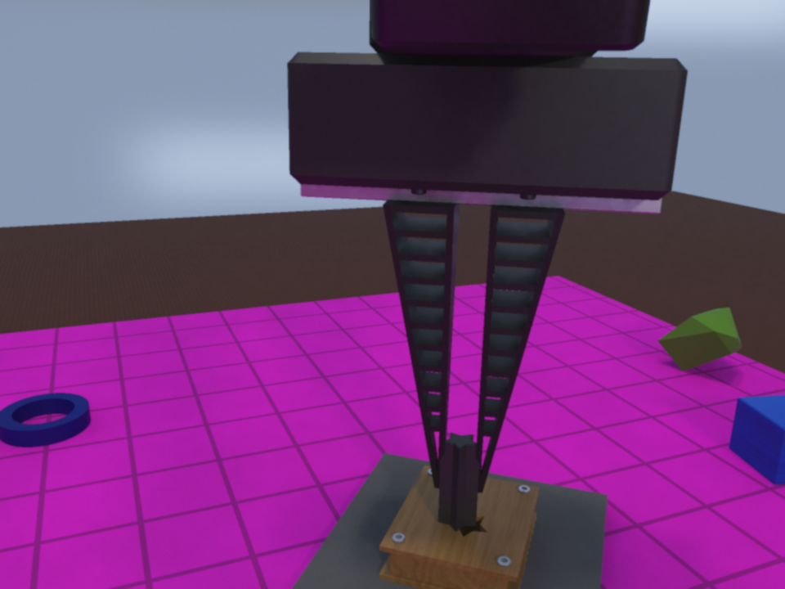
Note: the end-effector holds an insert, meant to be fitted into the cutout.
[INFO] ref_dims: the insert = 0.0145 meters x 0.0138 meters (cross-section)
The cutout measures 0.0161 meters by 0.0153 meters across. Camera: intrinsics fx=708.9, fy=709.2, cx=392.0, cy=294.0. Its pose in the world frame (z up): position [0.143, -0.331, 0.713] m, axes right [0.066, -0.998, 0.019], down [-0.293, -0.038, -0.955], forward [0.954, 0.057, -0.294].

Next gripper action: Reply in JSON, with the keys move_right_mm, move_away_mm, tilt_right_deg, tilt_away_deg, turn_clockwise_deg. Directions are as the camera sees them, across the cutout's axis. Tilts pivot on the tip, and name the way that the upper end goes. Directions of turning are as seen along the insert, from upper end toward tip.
{"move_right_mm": 4.1, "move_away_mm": -0.4, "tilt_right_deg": 1, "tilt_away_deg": -2, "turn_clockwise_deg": 9}
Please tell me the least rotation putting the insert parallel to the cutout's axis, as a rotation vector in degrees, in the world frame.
[0, -2, 0]
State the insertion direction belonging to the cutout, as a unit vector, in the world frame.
[0.00, 0.00, -1.00]
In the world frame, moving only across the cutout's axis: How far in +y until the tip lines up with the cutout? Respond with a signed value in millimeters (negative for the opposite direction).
-4
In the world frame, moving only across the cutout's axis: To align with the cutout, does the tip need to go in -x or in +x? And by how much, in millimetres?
-x, 1 mm
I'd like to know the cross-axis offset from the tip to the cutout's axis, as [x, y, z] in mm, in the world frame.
[-0.7, -4.1, 0.0]
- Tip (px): (457, 521)
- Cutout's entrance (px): (468, 523)
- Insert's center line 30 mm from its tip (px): (460, 450)
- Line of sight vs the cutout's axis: 55°
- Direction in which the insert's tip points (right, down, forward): [-0.01, 0.96, 0.27]
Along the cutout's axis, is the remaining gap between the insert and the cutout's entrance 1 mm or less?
Yes
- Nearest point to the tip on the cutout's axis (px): (468, 523)
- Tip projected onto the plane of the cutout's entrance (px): (457, 522)
